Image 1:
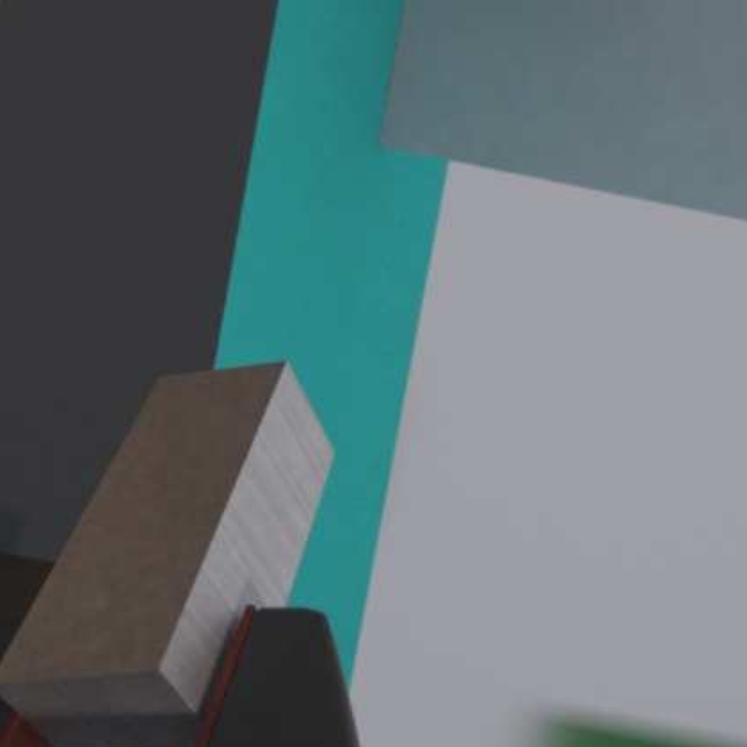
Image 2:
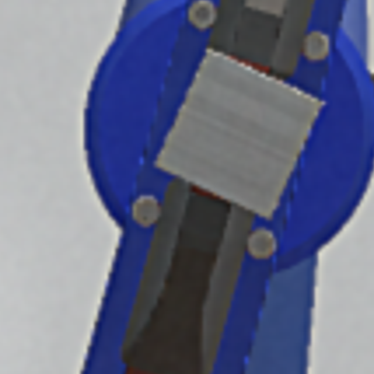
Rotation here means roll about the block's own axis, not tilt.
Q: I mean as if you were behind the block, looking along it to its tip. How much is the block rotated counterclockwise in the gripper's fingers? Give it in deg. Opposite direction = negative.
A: +9
